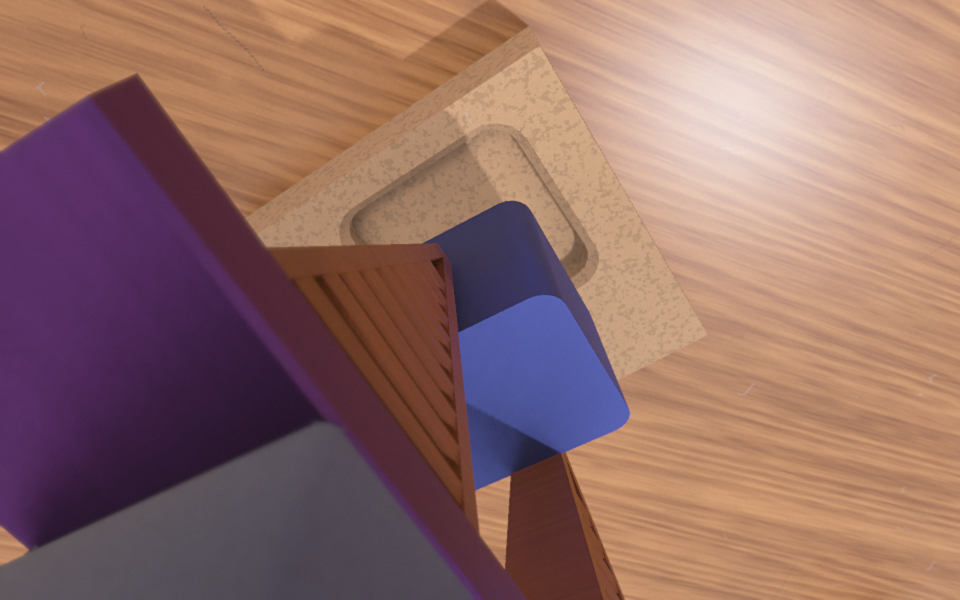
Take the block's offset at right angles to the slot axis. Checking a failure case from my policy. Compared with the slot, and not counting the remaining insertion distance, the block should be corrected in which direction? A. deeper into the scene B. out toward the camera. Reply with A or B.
B
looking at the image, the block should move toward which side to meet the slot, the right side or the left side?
the right side
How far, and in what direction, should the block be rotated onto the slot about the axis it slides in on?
5 degrees counterclockwise
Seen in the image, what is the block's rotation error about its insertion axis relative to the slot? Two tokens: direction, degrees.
clockwise 5
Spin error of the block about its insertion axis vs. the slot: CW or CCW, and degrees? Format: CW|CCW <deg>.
CW 5
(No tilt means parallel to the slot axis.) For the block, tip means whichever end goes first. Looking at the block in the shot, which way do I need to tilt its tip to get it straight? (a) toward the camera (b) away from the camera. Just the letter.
b
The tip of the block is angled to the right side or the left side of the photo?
It is angled to the left side.
